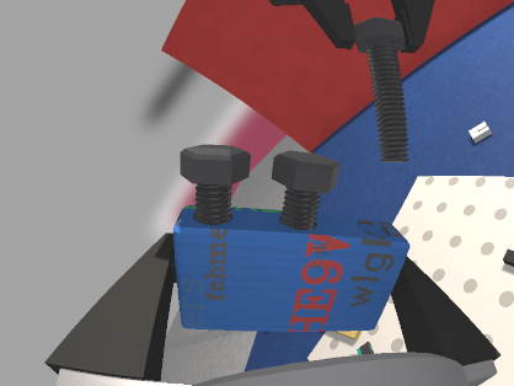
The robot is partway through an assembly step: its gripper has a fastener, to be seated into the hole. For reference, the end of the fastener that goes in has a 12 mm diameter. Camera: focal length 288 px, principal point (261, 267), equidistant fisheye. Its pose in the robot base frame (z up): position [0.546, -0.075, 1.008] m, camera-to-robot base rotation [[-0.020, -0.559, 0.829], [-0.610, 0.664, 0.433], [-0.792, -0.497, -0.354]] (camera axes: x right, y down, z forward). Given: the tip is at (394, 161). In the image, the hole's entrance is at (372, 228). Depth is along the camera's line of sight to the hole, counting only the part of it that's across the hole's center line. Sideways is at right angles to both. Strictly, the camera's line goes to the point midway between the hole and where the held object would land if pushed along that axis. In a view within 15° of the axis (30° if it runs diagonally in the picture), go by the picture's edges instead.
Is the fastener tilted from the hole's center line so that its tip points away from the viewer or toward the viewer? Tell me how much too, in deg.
toward, 9 deg
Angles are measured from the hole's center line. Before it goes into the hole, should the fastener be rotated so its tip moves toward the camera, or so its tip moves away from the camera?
It should be rotated so its tip moves away from the camera.
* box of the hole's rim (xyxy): [355, 220, 389, 236]
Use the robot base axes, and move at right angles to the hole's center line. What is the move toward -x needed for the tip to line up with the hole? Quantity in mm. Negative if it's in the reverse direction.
8.0
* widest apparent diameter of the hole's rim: 35 px
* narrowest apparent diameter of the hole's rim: 13 px
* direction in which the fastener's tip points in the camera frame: [0.09, 0.95, 0.31]
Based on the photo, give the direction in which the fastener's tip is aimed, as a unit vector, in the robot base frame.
[-0.27, 0.71, -0.65]
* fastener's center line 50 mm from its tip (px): (379, 37)
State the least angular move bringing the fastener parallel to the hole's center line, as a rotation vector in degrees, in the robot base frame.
[11, -8, -14]
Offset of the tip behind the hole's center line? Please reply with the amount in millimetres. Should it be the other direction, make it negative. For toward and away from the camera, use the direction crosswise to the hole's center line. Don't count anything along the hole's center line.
9.7
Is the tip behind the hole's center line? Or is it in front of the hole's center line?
behind
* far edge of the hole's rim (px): (374, 222)
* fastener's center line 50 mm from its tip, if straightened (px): (418, 33)
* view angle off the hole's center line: 69 deg
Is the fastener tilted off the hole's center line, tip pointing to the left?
no
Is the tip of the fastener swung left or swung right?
It's swung right.
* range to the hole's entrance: 10.8 cm
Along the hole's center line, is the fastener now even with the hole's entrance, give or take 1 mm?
no
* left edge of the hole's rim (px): (356, 222)
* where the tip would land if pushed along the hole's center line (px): (378, 220)
